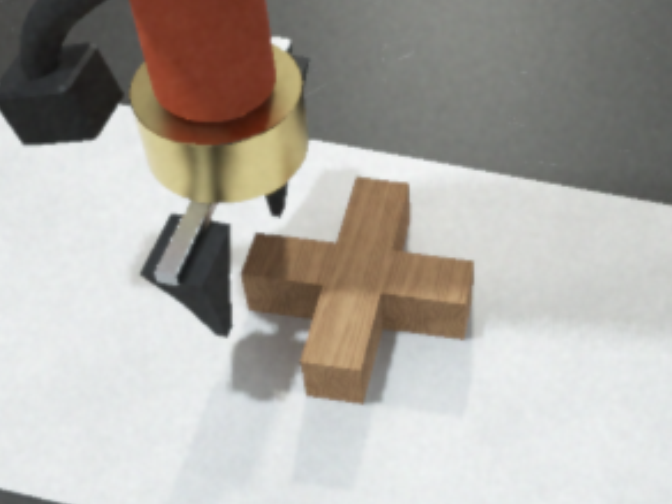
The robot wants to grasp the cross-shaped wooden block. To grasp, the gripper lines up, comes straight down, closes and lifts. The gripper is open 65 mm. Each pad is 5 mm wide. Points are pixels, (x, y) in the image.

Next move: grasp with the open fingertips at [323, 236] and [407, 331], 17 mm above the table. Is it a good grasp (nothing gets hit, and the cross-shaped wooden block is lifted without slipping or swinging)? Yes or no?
Yes
